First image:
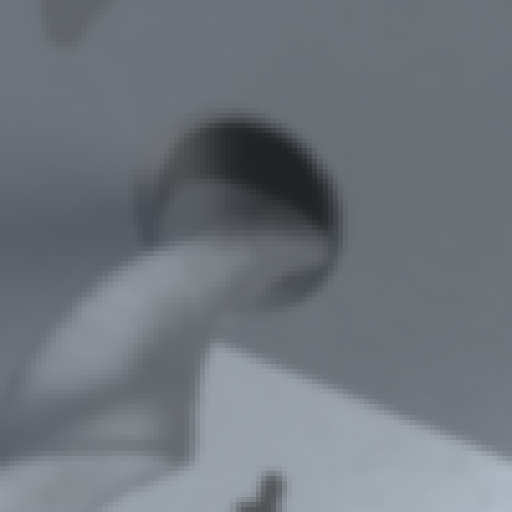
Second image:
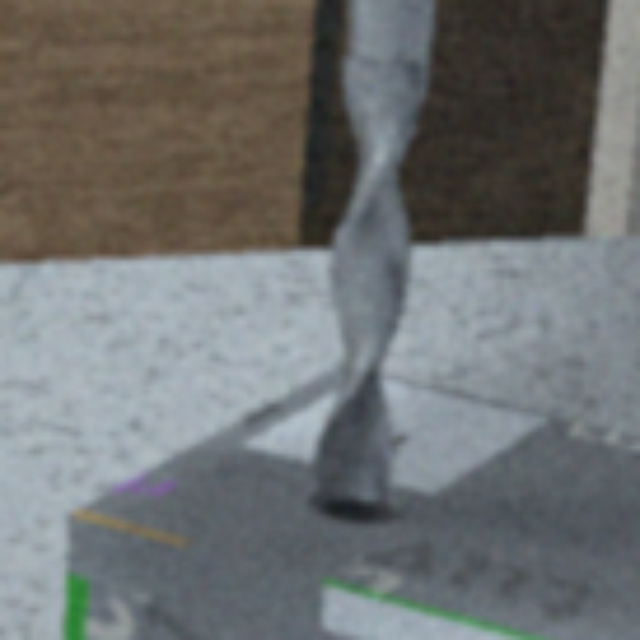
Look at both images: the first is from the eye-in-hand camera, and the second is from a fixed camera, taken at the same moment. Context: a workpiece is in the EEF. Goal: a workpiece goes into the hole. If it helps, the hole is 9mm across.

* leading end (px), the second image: (351, 490)
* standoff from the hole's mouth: 1.4 mm
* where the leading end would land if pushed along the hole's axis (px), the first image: (258, 214)
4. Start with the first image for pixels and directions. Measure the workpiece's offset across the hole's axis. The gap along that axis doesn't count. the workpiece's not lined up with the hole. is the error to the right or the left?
to the right
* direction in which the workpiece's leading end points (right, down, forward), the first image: [0.50, -0.47, 0.73]
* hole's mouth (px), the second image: (361, 504)
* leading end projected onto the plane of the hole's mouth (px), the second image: (350, 503)
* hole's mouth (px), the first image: (237, 213)
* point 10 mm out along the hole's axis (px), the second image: (368, 415)
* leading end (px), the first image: (249, 225)
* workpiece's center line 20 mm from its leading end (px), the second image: (366, 311)
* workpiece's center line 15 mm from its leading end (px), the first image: (146, 361)
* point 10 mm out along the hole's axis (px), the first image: (170, 298)
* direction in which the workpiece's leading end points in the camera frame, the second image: [-0.06, 0.91, 0.42]
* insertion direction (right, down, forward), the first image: [0.50, -0.47, 0.73]
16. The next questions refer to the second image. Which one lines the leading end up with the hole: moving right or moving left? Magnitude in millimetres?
1.1 mm right
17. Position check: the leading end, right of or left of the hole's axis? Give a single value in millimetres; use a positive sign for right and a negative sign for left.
-1.1
